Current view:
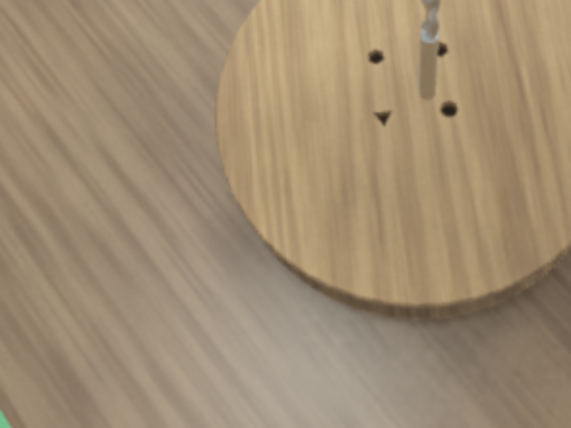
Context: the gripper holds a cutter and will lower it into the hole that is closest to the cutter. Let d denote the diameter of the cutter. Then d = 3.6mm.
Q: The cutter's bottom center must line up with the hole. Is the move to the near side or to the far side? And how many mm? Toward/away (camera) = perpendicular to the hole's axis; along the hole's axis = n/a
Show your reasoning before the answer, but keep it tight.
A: Bottom at [427, 93], hole at [449, 109]
Gap along the axis ≈ 9.8 mm
Pushed straight in, it lands at [426, 110]
Its miss has a component of 3.1 px to the near side
Scale that way ≈ 3.97 px/mm
Offset = 3.1 / 3.97 = 0.8 mm
=> 0.8 mm to the far side
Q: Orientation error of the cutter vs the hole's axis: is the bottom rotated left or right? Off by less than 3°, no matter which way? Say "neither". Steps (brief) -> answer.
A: Bottom at [427, 93]
30 mm back along its center line: [429, 27]
If it were straight, that would be at [429, 27]
The difference has a component of 0.0 px left
At about 5.33 px/mm, that's 0.0 / 5.33 = 0.0 mm
Its back end leans asin(0.0 / 30) = 0° that way
=> neither
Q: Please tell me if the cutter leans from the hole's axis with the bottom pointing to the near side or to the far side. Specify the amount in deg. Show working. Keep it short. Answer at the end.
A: If it were straight, the cutter would be seen about 24° from end-on
It's seen about 24° from end-on
Its back end leans 24 - 24 = 0°
=> 0°
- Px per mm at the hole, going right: 4.3
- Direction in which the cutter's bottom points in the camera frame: [0.05, 0.38, 0.92]
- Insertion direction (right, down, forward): [0.05, 0.38, 0.92]
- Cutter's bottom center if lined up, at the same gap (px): [450, 91]
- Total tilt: 0°
